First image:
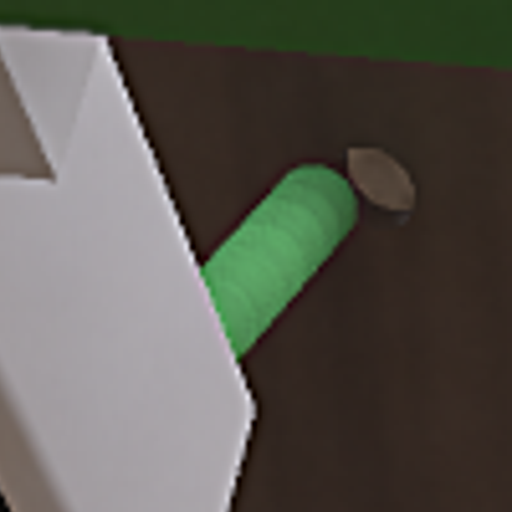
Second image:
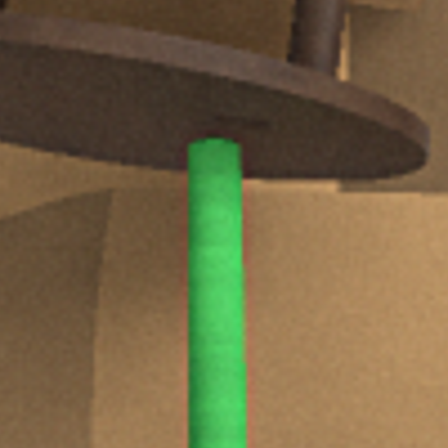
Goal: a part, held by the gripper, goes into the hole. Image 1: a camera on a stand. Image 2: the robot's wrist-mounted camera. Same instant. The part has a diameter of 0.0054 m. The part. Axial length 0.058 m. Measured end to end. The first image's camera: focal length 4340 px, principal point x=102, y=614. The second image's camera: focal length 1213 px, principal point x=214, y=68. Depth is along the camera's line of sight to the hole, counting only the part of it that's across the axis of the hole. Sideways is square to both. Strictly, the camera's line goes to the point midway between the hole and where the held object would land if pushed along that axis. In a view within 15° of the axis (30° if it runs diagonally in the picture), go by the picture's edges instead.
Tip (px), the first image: x=318, y=203
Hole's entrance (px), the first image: x=372, y=188
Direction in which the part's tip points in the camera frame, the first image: [0.34, -0.42, 0.84]
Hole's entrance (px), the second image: x=242, y=122
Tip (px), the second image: x=213, y=144
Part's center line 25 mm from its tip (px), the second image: x=217, y=396
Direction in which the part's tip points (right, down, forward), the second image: [-0.01, -0.92, 0.40]
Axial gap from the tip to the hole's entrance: 0.27 cm
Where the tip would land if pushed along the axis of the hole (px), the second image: x=217, y=118
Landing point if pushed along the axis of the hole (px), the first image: x=336, y=182
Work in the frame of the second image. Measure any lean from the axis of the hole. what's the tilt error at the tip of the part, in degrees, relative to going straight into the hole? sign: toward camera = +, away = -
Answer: -11°
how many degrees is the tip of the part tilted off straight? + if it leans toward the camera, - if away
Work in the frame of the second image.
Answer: -11°
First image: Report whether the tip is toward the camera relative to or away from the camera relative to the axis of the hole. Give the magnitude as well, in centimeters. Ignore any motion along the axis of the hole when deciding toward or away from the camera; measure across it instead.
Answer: Away, 0.16 cm
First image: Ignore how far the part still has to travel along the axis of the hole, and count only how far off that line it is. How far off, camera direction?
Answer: 1.6 mm too far from the camera.
